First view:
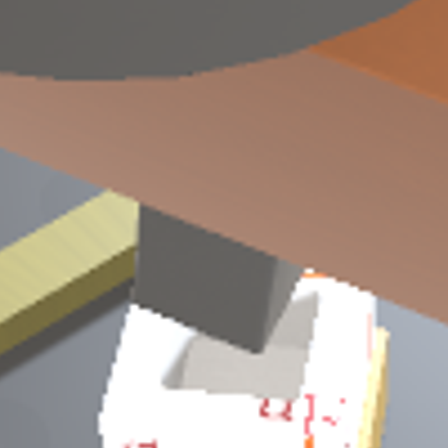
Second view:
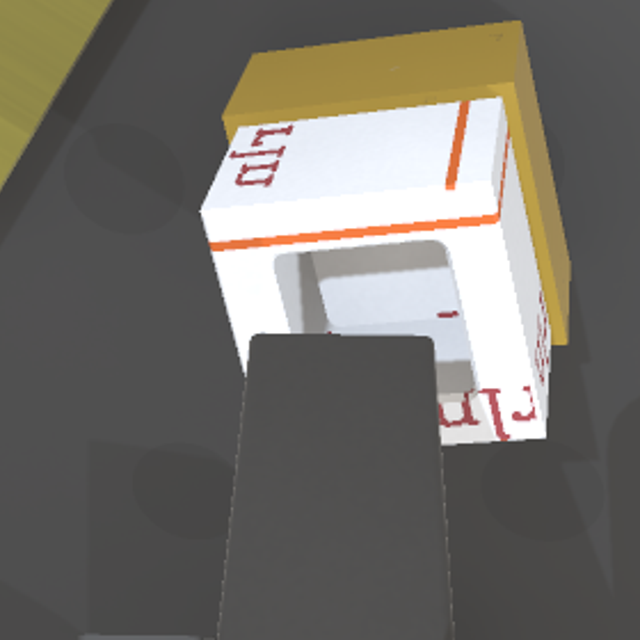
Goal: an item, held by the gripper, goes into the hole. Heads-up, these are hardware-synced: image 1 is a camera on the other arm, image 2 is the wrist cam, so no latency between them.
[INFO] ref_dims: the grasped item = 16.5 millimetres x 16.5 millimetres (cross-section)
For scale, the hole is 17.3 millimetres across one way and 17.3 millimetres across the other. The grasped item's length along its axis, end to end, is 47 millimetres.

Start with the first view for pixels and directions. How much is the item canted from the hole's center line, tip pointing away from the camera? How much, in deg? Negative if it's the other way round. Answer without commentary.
6
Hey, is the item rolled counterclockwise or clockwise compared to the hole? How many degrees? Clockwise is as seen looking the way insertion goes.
14 degrees clockwise
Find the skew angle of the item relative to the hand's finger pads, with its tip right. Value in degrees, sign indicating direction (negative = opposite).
0
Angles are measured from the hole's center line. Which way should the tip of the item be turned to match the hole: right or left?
Right
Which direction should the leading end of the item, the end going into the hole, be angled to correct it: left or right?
right
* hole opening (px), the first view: (241, 335)
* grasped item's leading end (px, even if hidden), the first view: (223, 283)
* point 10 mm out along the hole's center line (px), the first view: (236, 282)
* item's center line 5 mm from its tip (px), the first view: (226, 258)
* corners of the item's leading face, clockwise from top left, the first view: (192, 217), (303, 260), (255, 351), (140, 305)
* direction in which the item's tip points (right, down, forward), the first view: [-0.16, 0.60, 0.79]
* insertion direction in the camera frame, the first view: [-0.02, 0.67, 0.74]
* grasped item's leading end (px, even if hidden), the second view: (340, 401)
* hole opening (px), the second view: (373, 327)
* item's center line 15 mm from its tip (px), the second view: (338, 536)
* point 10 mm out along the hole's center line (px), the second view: (356, 398)
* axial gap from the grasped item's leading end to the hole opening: 10.0 mm
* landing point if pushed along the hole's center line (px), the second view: (358, 331)
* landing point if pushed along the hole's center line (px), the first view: (228, 335)
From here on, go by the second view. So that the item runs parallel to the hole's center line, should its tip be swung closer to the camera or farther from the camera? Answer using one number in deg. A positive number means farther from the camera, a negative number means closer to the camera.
0
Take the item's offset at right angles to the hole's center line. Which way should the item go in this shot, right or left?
It should go right.
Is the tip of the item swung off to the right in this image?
No.
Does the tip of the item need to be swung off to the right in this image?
Yes.
